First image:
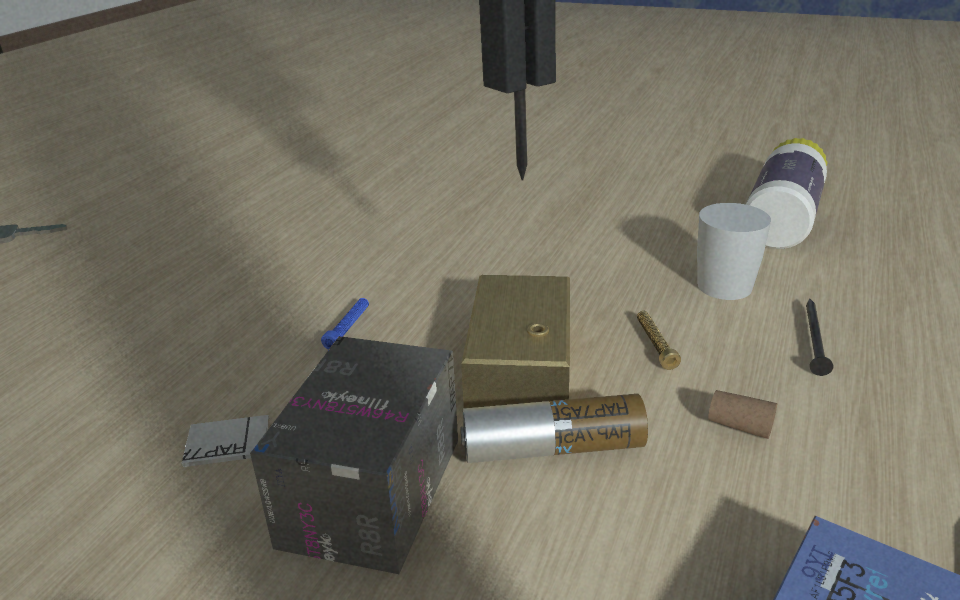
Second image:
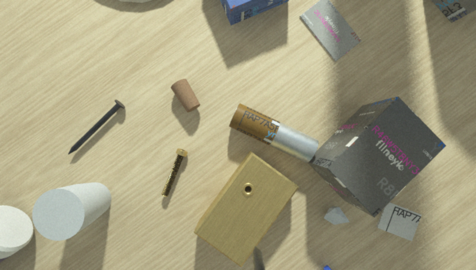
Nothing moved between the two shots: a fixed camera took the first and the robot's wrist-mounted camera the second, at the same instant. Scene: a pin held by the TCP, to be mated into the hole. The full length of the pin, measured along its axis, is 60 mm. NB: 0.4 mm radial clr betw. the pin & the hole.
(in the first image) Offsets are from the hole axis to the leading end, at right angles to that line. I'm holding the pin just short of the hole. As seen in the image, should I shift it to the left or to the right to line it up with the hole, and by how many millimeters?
To the right, 7 mm
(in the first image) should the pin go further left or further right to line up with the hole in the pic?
further right
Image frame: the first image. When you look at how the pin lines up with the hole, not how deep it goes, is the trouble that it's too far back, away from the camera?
Yes
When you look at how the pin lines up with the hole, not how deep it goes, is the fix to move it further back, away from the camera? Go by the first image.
No
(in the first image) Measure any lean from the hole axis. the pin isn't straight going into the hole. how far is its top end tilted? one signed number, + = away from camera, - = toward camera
+2°
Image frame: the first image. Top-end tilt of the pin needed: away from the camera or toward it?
The top end needs tilting 2° toward the camera.
